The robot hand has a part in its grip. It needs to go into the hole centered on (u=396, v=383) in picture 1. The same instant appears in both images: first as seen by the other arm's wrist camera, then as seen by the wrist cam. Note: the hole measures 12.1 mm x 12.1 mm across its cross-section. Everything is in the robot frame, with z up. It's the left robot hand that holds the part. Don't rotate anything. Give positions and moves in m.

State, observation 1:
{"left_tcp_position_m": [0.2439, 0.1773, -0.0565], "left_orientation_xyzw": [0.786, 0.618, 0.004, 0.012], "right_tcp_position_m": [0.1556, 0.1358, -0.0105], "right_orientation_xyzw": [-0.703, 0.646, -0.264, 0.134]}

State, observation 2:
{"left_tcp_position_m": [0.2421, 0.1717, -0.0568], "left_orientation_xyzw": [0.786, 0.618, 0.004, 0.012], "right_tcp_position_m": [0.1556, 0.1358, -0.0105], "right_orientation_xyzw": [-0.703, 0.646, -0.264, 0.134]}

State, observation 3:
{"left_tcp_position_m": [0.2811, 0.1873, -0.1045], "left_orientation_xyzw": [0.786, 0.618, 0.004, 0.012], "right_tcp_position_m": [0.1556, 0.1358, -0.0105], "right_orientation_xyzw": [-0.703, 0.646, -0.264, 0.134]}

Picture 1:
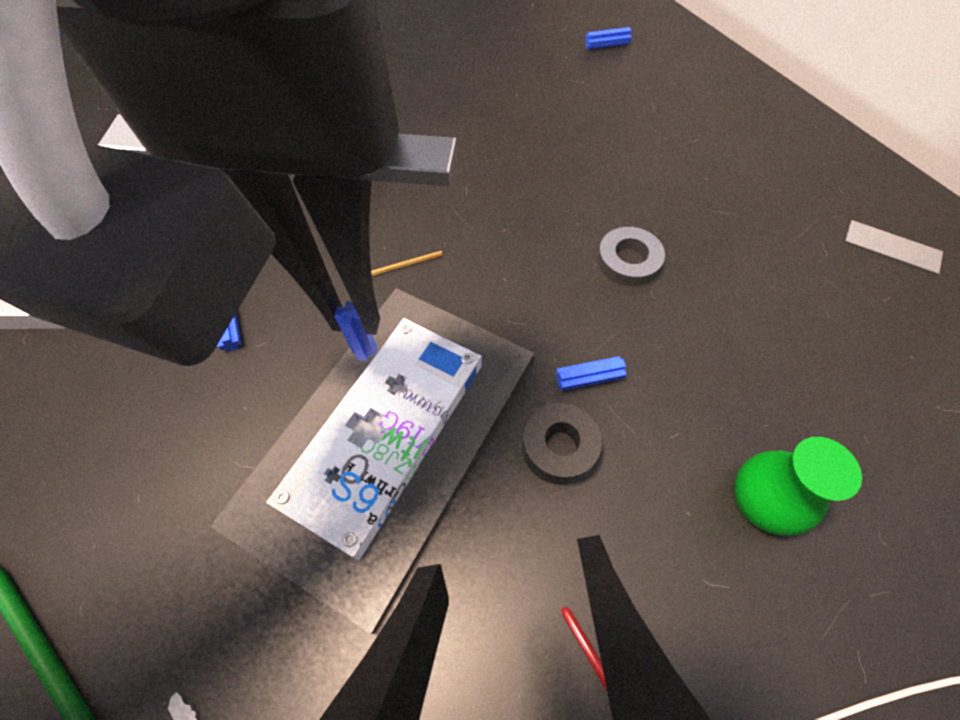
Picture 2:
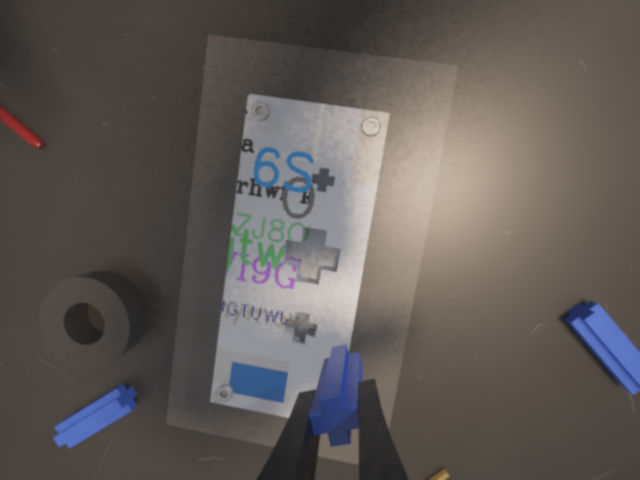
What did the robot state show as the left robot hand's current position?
[0.2811, 0.1873, -0.1045]

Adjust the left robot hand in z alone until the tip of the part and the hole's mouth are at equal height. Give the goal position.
[0.2811, 0.1873, -0.1225]

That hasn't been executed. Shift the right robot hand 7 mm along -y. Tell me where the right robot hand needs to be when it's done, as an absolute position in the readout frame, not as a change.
[0.1556, 0.1288, -0.0105]

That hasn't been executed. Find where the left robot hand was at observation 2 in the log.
[0.2421, 0.1717, -0.0568]
